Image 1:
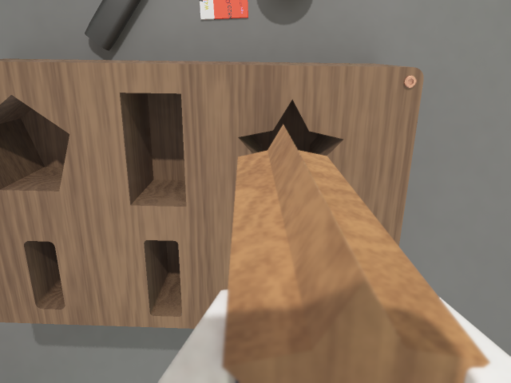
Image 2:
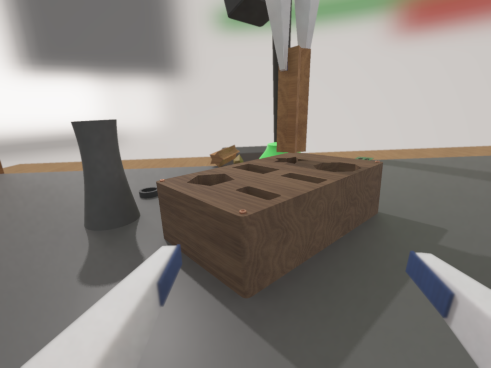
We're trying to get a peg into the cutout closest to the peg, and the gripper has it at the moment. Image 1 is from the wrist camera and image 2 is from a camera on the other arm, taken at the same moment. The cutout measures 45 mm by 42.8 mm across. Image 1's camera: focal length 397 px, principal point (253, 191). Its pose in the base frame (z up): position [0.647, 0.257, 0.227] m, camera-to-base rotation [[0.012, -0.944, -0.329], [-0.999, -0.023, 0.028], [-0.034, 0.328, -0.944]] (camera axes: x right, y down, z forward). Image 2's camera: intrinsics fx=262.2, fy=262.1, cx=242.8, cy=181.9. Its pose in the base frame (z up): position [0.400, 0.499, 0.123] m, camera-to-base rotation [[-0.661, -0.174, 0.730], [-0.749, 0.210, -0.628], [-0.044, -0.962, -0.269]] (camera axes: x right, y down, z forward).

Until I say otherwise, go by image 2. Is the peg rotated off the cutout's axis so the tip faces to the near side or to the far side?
Near side

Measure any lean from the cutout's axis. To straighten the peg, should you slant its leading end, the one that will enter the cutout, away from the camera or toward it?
away

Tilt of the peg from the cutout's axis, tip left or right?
Left

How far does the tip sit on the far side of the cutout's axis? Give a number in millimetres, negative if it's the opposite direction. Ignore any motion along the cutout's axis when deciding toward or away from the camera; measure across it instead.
-5.1

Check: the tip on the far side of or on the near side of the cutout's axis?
Near side
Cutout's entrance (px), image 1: (290, 155)
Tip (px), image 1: (282, 170)
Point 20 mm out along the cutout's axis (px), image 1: (292, 167)
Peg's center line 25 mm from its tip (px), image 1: (288, 190)
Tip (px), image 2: (289, 151)
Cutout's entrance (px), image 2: (289, 160)
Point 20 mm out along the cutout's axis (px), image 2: (289, 143)
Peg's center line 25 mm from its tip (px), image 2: (290, 130)
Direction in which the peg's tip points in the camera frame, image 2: [0.00, 0.97, 0.24]
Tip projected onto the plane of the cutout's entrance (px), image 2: (289, 160)
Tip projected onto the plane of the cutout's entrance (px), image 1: (281, 162)
